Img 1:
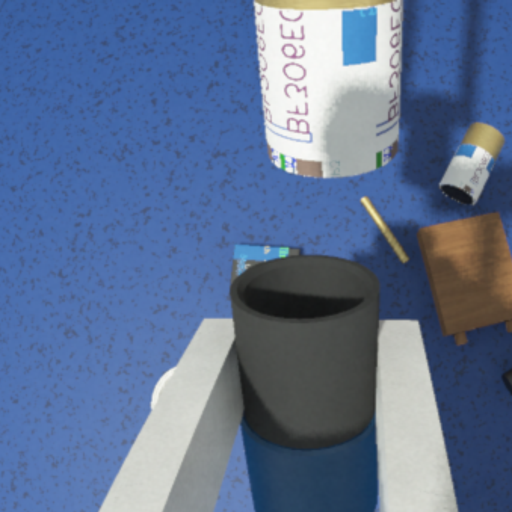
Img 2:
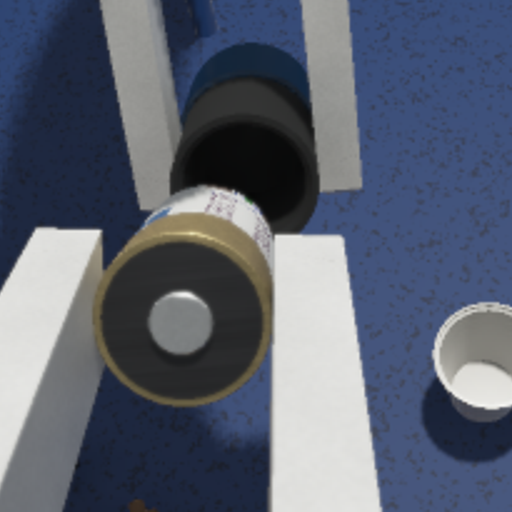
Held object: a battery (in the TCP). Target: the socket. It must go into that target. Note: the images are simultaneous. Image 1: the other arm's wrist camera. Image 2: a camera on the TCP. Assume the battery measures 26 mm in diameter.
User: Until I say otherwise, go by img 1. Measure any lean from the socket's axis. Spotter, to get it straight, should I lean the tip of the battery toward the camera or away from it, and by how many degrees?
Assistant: Toward the camera, 12.7°

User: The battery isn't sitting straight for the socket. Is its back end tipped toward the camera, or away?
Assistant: Toward

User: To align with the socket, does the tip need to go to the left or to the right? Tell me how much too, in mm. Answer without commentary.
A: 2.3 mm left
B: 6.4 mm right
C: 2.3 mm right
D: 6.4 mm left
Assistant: D

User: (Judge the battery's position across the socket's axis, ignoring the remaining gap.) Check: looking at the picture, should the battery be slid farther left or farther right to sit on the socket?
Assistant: Farther left
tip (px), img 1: (333, 148)
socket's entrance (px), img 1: (304, 284)
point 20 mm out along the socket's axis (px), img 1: (302, 198)
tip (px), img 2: (207, 252)
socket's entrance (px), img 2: (244, 186)
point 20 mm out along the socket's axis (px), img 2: (241, 220)
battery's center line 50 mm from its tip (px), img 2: (181, 322)
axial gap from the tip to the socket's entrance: 30.3 mm
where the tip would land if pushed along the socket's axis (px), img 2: (216, 196)
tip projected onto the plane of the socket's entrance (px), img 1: (333, 281)

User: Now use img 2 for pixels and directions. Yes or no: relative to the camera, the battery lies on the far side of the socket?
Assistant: Yes

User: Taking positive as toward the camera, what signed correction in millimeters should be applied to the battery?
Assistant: +3.2 mm
